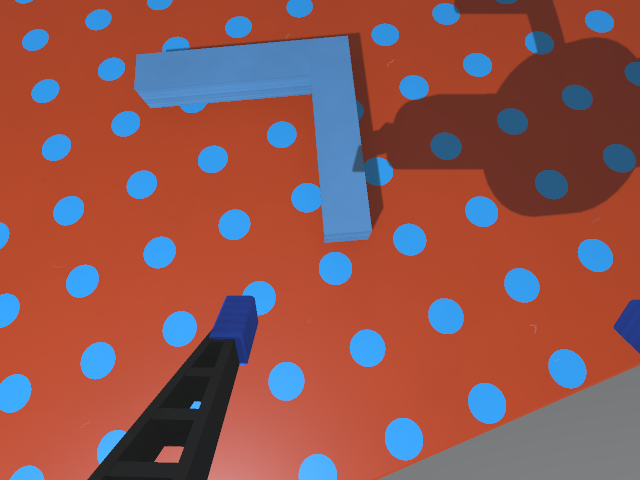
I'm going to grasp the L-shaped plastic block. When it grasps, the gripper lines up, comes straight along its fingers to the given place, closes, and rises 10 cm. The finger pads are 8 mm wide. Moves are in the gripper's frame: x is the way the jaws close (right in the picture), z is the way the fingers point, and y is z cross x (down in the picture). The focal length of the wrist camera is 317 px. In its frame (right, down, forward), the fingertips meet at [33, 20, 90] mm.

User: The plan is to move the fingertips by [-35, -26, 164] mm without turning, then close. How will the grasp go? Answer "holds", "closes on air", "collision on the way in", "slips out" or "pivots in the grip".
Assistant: holds

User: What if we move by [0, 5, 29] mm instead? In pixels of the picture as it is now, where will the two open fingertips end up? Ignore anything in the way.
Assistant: [273, 266] and [551, 268]

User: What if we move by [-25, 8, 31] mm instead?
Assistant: [211, 268] and [476, 269]

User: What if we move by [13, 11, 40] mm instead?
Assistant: [311, 262] and [562, 263]
